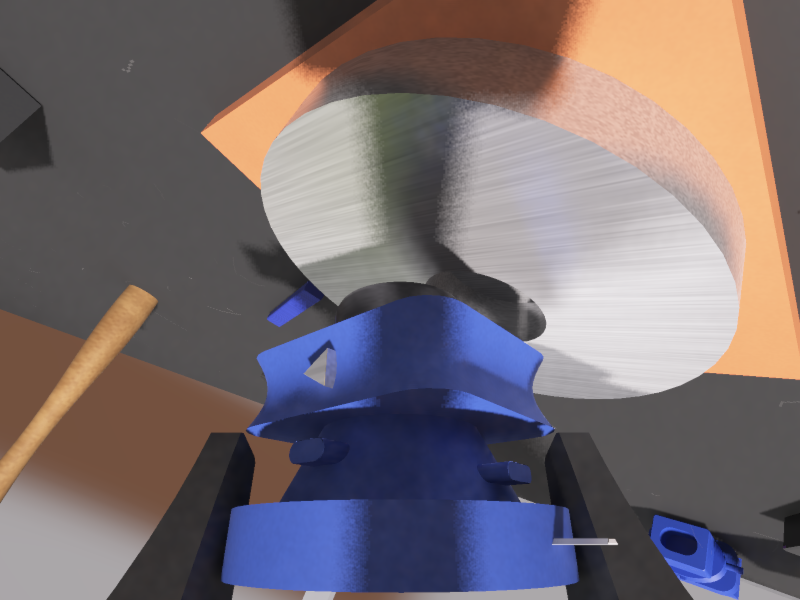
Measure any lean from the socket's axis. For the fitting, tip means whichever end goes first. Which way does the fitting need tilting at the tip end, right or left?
Right
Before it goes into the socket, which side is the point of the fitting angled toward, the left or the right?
It's angled toward the left.
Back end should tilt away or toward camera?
away
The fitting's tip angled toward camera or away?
away
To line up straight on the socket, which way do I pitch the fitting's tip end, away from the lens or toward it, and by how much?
Toward the lens, 2.9°
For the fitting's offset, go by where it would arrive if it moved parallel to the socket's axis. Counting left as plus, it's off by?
16.7 mm
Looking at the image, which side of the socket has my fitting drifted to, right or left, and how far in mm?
Left, 16.7 mm
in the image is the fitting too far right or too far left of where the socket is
too far left
